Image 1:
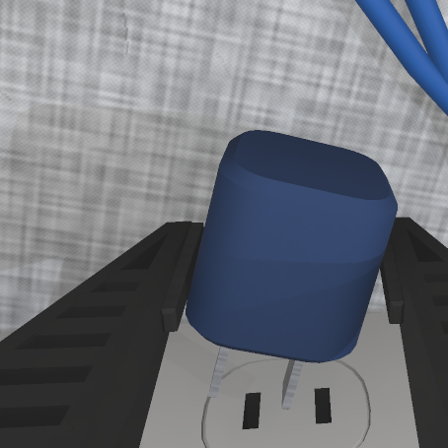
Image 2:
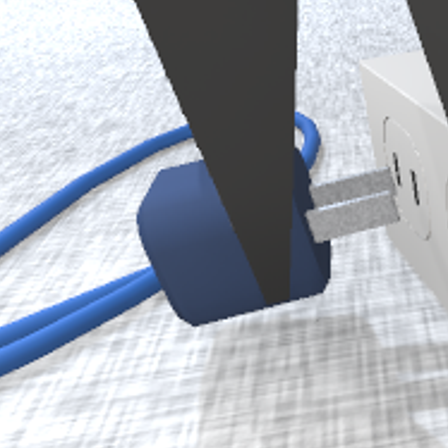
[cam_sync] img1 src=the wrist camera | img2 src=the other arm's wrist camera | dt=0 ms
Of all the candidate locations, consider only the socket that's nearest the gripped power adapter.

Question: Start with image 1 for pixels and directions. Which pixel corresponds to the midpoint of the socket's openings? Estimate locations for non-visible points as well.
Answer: [287, 407]
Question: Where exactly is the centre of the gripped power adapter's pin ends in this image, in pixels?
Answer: [250, 391]
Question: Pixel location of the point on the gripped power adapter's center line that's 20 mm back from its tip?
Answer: [277, 292]
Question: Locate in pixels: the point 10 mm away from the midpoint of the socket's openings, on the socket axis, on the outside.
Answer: [286, 364]
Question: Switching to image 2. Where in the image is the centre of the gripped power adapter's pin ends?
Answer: [394, 192]
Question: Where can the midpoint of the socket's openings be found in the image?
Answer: [405, 178]
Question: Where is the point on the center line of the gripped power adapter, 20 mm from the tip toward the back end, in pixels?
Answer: [294, 218]
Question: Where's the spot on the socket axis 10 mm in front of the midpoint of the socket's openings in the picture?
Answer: [358, 188]
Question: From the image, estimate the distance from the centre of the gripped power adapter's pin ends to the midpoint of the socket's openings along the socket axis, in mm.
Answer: 4.3
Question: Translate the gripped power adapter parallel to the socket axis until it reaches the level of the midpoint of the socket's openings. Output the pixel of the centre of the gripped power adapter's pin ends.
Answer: [415, 188]
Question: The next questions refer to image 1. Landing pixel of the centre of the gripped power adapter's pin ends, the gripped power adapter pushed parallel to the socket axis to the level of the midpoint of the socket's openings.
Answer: [251, 409]
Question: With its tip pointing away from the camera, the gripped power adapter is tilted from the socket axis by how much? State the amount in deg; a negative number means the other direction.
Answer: -6
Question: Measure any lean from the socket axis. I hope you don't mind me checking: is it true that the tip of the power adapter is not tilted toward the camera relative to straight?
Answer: No
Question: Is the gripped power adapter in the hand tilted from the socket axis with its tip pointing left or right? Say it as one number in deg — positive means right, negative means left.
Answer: -15
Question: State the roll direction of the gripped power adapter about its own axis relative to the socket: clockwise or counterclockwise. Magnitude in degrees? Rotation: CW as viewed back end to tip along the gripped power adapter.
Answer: 2° clockwise
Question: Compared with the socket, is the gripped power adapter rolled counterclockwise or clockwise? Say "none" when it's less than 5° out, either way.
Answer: none
